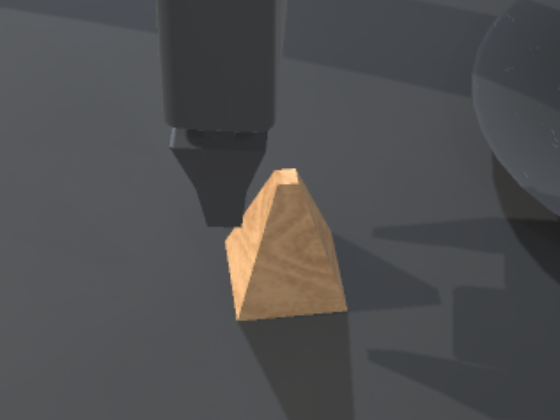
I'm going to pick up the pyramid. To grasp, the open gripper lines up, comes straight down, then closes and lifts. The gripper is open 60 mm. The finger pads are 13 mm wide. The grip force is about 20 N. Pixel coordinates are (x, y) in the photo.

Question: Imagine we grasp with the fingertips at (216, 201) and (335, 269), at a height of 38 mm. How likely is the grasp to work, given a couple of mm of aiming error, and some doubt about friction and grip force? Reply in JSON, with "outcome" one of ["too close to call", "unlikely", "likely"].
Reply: {"outcome": "unlikely"}
